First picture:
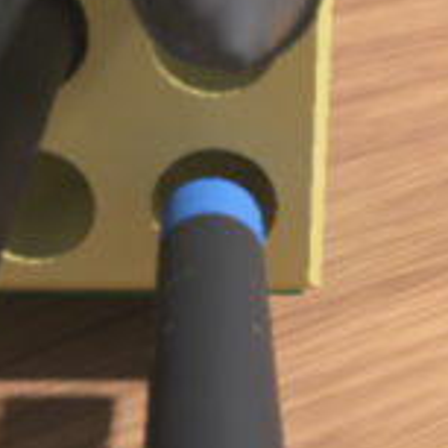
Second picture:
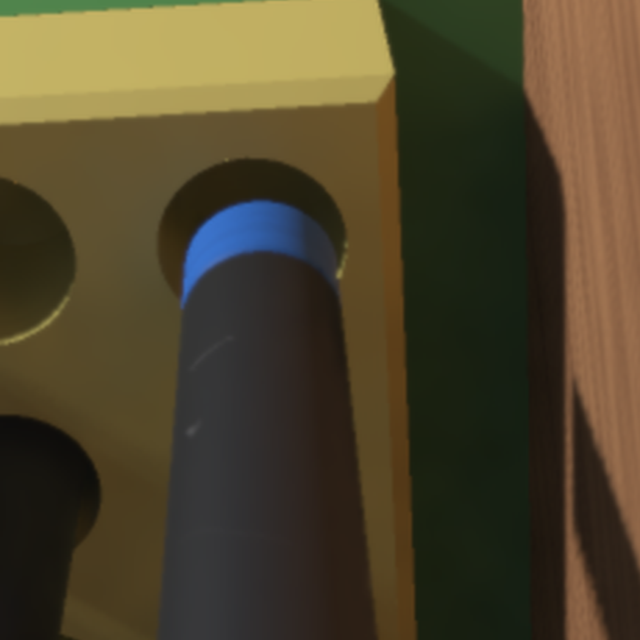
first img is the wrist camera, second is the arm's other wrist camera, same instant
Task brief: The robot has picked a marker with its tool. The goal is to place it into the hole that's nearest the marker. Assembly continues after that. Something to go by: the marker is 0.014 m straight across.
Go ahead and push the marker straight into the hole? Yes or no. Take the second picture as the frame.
Yes. It's lined up and straight, so push it straight in.
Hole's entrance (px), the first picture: (214, 206)
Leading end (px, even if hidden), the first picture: (210, 222)
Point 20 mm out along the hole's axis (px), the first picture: (215, 278)
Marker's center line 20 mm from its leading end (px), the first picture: (211, 297)
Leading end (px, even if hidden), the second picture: (261, 266)
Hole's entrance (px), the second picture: (252, 245)
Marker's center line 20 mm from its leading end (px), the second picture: (263, 378)
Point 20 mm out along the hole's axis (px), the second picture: (252, 352)
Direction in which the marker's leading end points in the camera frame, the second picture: [0.00, -0.33, 0.94]
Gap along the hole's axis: 3.2 mm
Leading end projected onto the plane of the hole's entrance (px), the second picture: (261, 250)
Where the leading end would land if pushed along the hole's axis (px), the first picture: (210, 211)
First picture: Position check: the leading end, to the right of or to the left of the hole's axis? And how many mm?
0.6 mm left
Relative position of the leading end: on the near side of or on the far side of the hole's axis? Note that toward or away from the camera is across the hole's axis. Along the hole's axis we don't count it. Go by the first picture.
Far side
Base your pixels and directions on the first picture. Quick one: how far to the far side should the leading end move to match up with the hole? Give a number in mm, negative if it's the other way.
-0.8
